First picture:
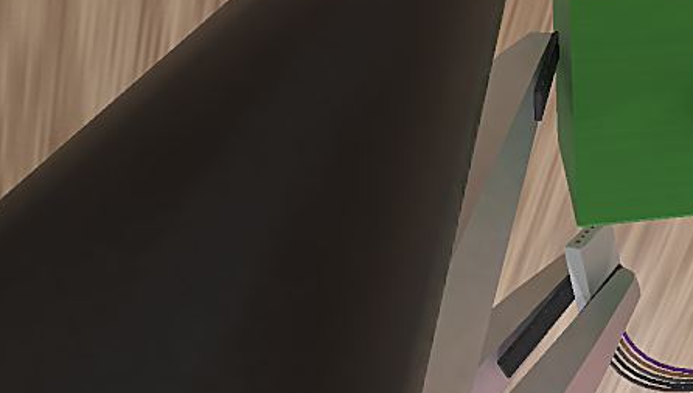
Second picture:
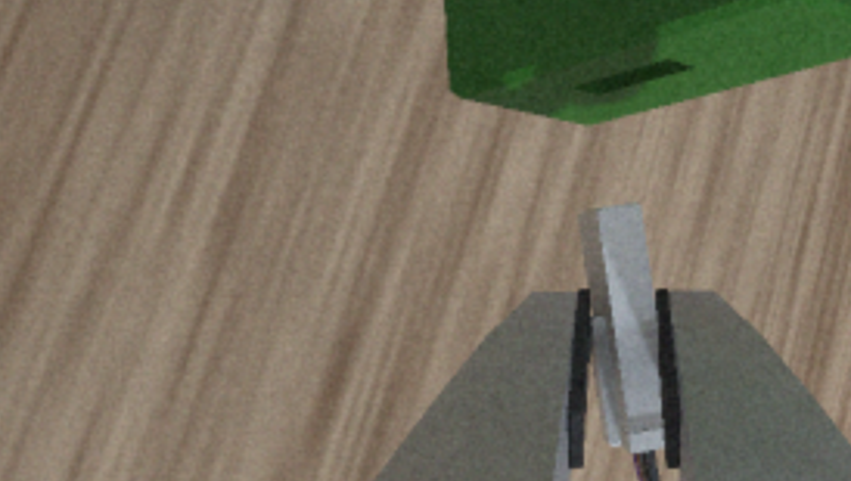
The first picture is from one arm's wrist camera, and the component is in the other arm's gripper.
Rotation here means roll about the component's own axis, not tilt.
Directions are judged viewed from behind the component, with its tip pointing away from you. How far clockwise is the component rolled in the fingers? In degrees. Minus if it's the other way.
11.1

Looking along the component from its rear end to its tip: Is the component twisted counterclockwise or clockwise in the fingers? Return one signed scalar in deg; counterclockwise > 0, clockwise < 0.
-11.1

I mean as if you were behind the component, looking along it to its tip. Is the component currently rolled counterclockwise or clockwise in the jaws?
Clockwise

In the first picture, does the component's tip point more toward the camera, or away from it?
Toward
